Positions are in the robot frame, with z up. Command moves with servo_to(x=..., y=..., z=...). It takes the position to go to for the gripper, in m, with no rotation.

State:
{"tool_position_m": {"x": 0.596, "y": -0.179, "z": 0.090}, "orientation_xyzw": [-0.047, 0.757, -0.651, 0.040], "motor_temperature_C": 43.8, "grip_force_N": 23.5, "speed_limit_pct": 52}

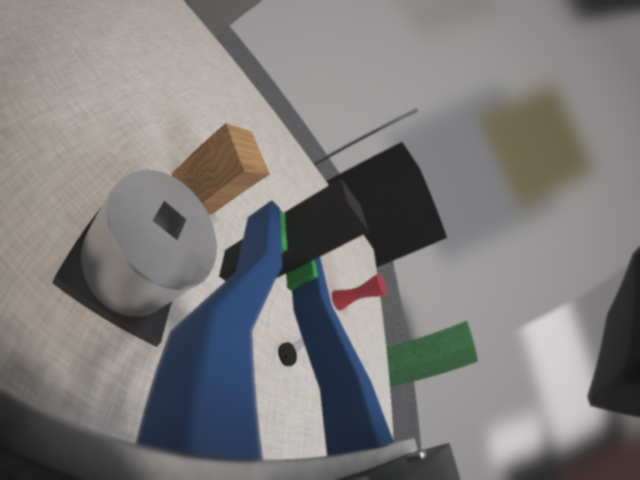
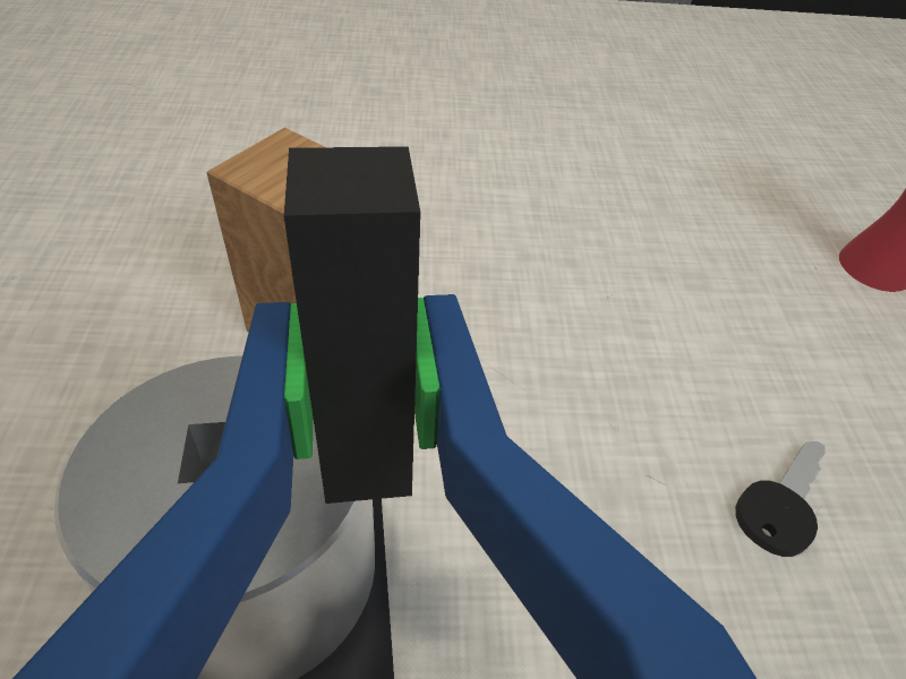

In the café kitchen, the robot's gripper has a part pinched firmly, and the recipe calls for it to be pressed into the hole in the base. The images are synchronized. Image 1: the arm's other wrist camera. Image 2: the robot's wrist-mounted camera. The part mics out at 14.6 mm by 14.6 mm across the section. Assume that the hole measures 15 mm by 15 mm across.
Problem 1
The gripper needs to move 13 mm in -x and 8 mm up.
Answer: servo_to(x=0.583, y=-0.179, z=0.098)
